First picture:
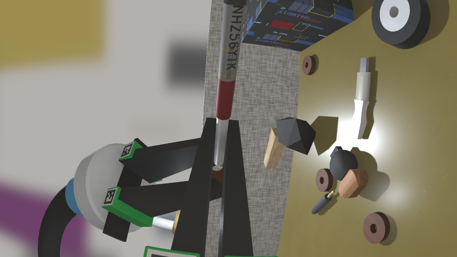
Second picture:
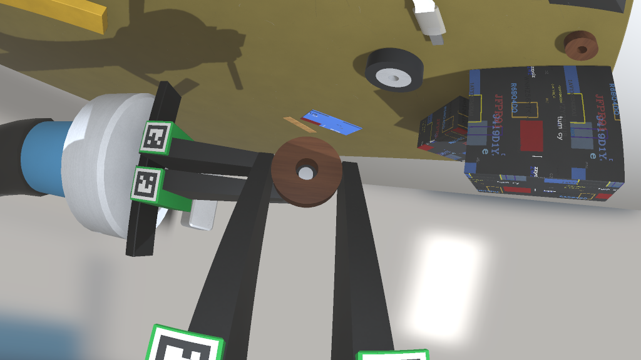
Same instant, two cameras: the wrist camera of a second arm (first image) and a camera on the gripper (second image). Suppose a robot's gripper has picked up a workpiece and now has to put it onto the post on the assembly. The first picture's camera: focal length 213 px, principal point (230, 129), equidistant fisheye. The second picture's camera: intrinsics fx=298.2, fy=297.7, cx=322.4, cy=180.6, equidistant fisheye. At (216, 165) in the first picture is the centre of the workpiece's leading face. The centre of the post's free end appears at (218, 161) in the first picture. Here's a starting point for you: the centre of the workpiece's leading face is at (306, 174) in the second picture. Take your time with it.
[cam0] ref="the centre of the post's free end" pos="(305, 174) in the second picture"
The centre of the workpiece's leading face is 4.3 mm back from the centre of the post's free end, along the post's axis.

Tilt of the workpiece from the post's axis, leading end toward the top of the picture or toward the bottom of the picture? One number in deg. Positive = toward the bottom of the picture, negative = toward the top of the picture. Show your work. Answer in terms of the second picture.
Leading end at (306, 174)
10 mm back along its center line: (307, 166)
If it were straight, that would be at (306, 169)
The difference has a component of 3.0 px toward the top of the picture
At about 2.52 px/mm, that's 3.0 / 2.52 = 1.2 mm
Its back end leans asin(1.2 / 10) = 7° that way, so its leading end points toward the bottom of the picture
Final answer: 7
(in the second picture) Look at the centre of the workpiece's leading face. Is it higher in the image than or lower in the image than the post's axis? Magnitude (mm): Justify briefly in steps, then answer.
Leading end at (306, 174), post at (305, 174)
Gap along the axis ≈ 4.3 mm
Pushed straight on, it lands at (306, 176)
Its miss has a component of 2.6 px toward the bottom of the picture
Scale that way ≈ 2.26 px/mm
Offset = 2.6 / 2.26 = 1.2 mm
Final answer: 1.2 mm lower
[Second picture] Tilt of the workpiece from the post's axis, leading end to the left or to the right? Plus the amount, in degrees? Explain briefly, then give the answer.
Leading end at (306, 174)
10 mm back along its center line: (307, 166)
If it were straight, that would be at (306, 169)
The difference has a component of 0.3 px to the right
At about 2.6 px/mm, that's 0.3 / 2.6 = 0.1 mm
Its back end leans asin(0.1 / 10) = 1° that way, so its leading end points to the left
Final answer: 1° left
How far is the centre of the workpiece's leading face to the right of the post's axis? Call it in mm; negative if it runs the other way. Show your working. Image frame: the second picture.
Leading end at (306, 174), post at (305, 174)
Gap along the axis ≈ 4.3 mm
Pushed straight on, it lands at (306, 176)
Its miss has a component of 0.1 px to the right
Scale that way ≈ 2.32 px/mm
Offset = 0.1 / 2.32 = 0.0 mm
Final answer: 0.0
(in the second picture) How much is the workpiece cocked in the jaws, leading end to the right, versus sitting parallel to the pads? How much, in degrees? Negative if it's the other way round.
0
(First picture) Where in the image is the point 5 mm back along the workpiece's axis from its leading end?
(217, 169)
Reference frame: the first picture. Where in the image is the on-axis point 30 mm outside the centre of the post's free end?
(216, 183)
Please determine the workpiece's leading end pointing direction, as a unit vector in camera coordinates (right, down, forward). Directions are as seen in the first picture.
[-0.02, -0.69, -0.73]
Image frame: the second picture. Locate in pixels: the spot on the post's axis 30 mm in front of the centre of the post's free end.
(308, 155)
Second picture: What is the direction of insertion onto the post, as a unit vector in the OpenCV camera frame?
[-0.08, 0.19, 0.98]
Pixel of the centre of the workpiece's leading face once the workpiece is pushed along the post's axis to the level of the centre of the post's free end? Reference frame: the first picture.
(216, 161)
